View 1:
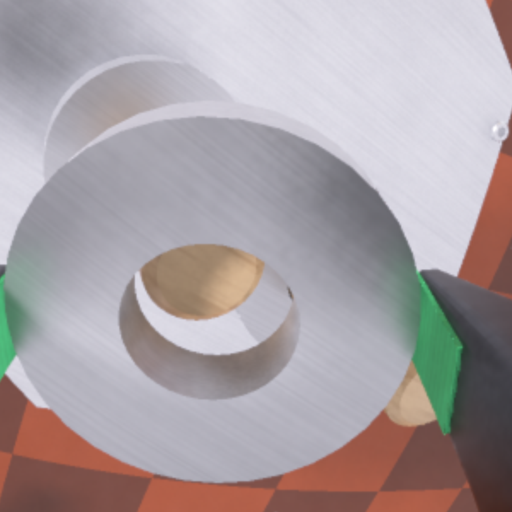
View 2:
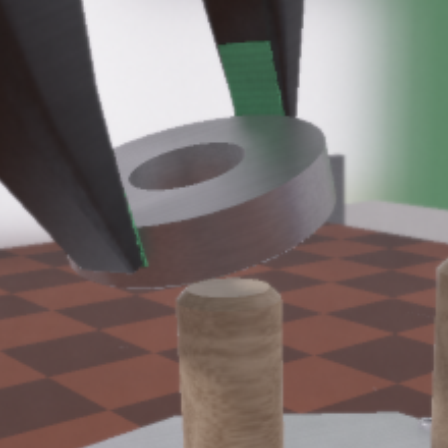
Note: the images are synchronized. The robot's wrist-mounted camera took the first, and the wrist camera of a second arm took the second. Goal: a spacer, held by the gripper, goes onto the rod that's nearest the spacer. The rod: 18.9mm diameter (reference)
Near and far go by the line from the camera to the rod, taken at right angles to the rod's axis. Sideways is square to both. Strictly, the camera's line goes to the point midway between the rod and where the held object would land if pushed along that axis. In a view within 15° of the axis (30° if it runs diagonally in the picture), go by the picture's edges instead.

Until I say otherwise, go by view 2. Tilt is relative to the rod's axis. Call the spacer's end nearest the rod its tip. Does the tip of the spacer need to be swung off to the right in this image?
No.
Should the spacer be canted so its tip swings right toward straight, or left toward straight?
Left
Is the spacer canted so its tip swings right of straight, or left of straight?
Right
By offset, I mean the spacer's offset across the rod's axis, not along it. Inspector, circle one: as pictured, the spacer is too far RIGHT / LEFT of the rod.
Left
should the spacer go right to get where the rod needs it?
yes
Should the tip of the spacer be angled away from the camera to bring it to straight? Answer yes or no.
no
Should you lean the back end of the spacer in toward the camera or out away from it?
away
